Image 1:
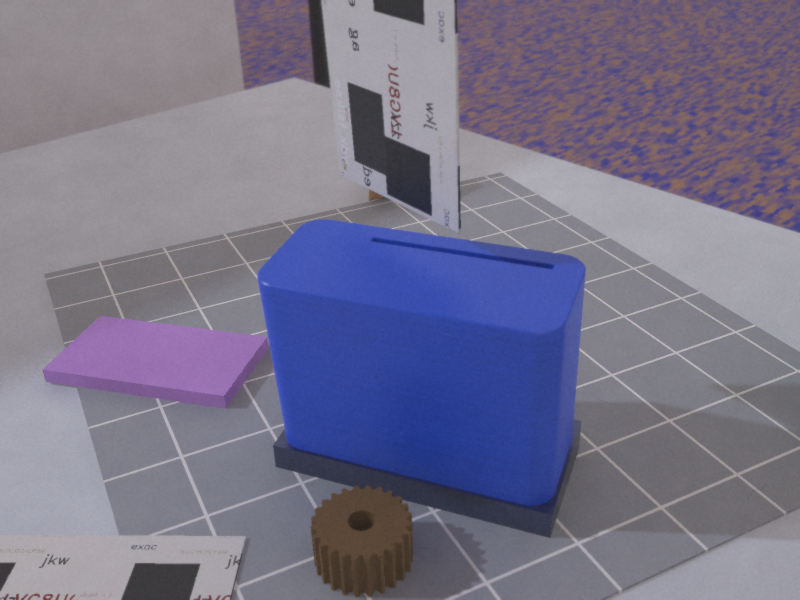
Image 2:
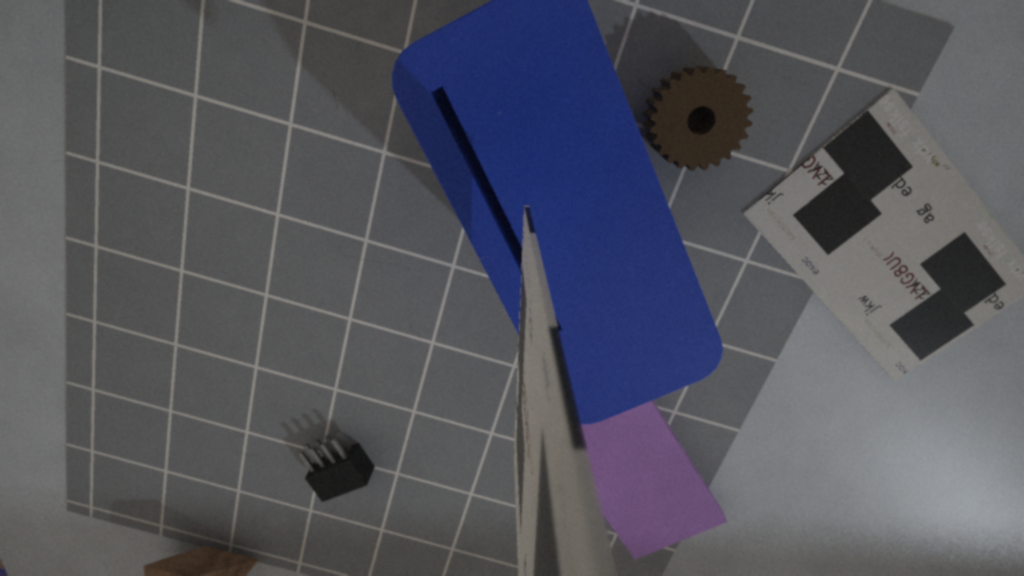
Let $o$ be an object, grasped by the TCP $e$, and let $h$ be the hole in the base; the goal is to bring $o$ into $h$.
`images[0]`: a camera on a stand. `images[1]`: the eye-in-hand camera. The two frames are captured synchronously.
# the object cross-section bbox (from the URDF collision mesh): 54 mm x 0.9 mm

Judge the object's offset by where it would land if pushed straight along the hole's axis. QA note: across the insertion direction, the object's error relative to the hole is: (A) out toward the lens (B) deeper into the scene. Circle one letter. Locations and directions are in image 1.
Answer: B
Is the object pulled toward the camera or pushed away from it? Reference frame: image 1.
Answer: pushed
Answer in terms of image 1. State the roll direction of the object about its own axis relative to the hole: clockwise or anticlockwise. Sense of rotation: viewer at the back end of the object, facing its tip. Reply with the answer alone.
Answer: clockwise
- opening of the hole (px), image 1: (459,252)
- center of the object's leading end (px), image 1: (396,201)
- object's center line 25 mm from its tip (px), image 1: (391,123)
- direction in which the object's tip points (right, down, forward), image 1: [0.06, 0.82, 0.57]
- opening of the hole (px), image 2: (501,219)
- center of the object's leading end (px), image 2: (520,340)
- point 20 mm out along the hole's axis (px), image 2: (501,245)
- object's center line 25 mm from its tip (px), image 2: (526,406)
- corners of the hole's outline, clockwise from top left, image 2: (430,91), (442,85), (562,329), (552,334)
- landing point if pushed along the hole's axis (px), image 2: (519,319)
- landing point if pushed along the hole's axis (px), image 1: (398,231)
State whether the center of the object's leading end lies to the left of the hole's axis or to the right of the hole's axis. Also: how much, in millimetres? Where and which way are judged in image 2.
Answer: right, 3 mm
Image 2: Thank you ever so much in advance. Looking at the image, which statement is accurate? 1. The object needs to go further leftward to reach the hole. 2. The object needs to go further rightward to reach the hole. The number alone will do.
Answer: 1
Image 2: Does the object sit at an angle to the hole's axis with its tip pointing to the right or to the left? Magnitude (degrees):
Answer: 0°
